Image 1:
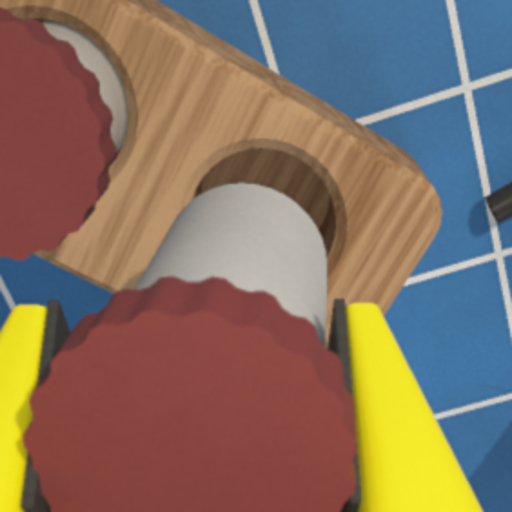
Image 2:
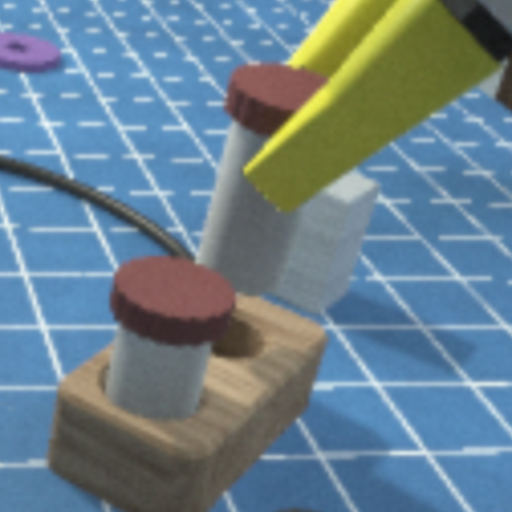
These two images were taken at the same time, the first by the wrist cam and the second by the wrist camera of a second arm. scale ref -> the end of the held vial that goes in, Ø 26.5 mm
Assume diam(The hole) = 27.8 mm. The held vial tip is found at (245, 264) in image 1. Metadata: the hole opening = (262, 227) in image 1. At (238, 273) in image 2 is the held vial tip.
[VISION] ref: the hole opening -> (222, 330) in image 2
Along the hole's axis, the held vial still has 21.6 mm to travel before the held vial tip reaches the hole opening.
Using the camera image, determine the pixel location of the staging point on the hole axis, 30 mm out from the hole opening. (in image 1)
(257, 281)
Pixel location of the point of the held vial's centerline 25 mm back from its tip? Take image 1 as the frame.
(228, 326)
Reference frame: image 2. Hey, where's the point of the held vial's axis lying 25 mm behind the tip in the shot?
(259, 199)
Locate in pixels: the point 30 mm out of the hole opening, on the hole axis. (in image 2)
(244, 245)
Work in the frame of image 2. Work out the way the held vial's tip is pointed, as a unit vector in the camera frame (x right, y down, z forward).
[-0.15, 0.80, 0.59]
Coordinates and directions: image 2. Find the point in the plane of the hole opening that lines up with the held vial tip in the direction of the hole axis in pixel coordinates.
(223, 334)
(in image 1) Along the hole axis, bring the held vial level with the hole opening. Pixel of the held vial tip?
(250, 227)
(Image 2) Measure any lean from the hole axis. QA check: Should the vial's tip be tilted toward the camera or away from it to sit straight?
The tip should be tilted 3° toward the camera.
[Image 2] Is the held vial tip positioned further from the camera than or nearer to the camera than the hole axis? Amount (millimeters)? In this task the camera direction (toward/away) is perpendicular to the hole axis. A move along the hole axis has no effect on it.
2.1 mm nearer
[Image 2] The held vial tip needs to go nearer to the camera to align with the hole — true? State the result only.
no
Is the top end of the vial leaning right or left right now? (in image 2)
Right
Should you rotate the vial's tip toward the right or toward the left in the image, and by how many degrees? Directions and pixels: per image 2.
Toward the right, 2°
